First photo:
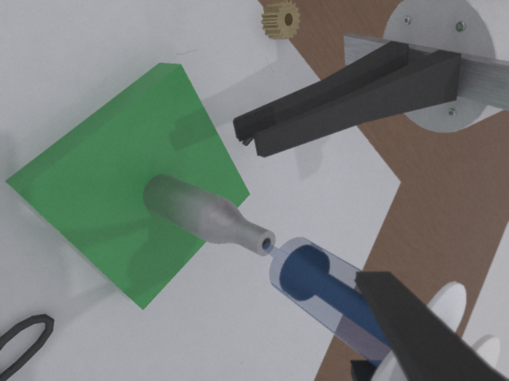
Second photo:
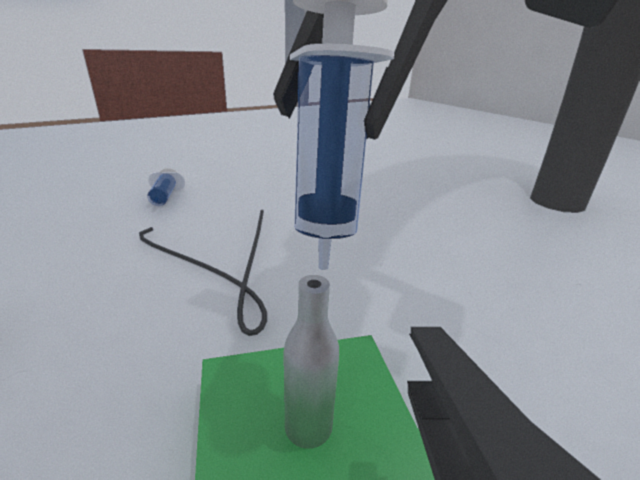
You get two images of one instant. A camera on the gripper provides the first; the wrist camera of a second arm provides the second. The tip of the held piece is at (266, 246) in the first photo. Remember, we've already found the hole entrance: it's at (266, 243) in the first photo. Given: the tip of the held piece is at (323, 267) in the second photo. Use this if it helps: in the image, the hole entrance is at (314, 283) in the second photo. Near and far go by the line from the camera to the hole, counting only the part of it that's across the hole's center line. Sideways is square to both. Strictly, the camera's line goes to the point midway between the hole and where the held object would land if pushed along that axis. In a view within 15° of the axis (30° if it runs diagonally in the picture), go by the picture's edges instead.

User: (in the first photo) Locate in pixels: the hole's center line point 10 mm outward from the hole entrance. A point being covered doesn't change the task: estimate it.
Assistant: (282, 251)
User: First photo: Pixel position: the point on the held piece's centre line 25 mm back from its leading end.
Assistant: (305, 273)
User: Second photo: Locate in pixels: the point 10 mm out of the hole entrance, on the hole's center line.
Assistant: (315, 262)
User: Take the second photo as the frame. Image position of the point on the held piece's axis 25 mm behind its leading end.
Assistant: (327, 206)
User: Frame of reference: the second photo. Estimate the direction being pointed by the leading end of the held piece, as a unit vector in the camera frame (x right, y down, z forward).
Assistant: [-0.05, 0.93, 0.37]
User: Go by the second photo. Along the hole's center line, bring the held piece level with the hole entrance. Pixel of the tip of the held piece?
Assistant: (322, 277)
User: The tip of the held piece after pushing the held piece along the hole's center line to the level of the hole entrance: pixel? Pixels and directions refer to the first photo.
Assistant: (258, 243)
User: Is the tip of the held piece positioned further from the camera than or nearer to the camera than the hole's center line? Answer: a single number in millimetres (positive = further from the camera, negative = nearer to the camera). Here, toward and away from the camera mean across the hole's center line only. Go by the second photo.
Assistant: 4.2
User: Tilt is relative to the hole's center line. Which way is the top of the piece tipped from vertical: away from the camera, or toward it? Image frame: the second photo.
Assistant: away
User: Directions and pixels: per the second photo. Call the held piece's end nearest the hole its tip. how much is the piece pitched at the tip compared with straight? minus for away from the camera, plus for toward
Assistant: +8°
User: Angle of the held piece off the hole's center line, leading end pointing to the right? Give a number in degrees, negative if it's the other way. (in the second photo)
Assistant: -1
